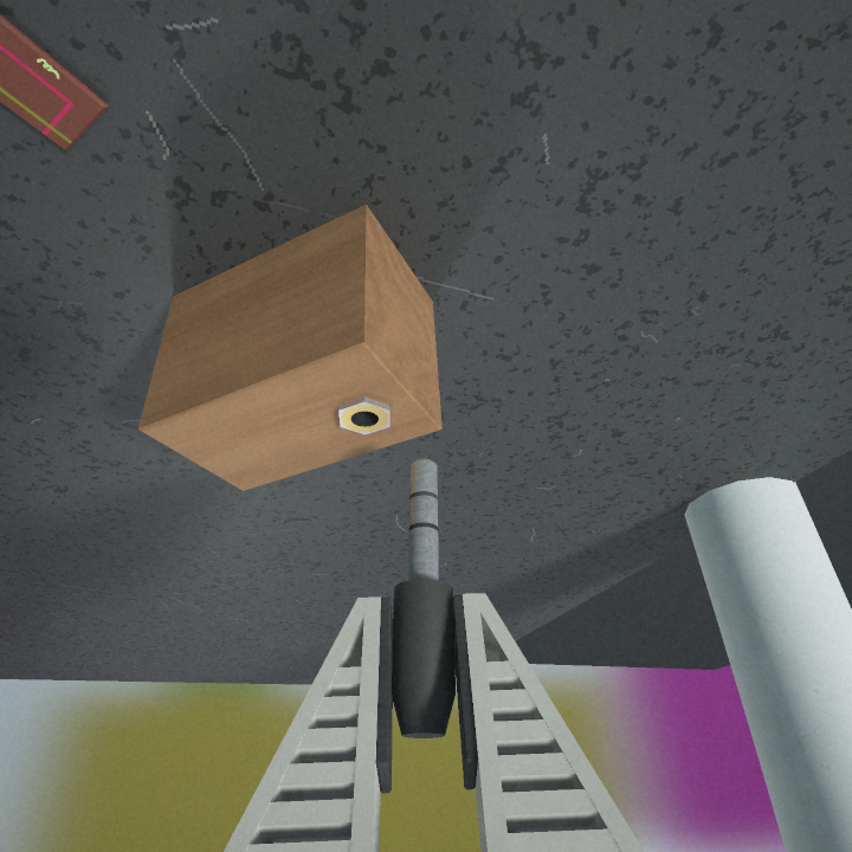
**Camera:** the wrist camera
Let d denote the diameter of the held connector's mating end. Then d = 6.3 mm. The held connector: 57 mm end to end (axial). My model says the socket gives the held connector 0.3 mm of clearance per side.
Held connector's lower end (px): [423, 463]
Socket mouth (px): [364, 419]
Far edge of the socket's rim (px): [365, 426]
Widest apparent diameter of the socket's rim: 28 px
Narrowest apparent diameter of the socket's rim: 16 px
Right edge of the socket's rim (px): [378, 418]
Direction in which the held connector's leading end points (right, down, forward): [0.00, -0.83, 0.55]
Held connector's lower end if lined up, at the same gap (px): [364, 466]
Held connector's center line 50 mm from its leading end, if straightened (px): [435, 693]
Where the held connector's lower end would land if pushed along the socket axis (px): [421, 415]

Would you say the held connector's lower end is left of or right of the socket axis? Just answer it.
Right

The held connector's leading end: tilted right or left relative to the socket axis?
Right
